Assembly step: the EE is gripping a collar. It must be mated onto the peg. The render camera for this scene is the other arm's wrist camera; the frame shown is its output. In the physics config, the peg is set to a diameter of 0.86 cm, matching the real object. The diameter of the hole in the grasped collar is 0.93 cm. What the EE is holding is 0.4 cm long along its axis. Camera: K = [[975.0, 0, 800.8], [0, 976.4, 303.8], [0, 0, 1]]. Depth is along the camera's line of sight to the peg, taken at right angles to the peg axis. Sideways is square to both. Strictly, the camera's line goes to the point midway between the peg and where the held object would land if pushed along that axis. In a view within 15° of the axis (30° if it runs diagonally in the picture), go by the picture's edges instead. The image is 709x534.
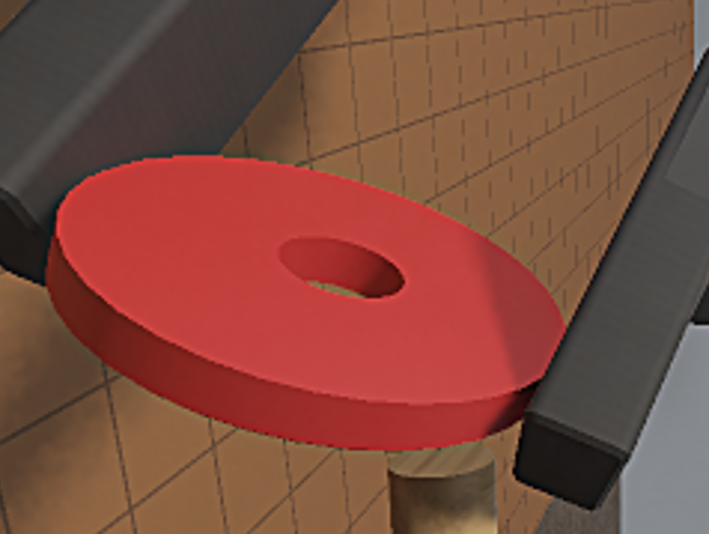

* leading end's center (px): (328, 312)
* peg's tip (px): (442, 459)
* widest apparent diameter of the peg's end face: 108 px
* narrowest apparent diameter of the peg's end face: 34 px
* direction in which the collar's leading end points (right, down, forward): [-0.43, 0.84, 0.32]
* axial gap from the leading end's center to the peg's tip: 12.9 mm
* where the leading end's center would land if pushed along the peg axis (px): (339, 465)
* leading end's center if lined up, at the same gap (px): (434, 309)
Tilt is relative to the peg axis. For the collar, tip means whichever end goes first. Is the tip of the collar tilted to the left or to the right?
The tip is tilted to the left.
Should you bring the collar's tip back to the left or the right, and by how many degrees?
The right, 18°
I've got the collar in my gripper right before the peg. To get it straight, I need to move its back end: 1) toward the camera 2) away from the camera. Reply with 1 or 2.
2
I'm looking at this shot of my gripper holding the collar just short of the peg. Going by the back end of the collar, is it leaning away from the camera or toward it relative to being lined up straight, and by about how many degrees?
Toward the camera, 19°
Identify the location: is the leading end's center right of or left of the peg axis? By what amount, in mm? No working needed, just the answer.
7.9 mm left
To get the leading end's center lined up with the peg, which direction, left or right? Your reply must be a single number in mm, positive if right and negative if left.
7.9
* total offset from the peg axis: 8.0 mm
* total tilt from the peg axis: 26 degrees
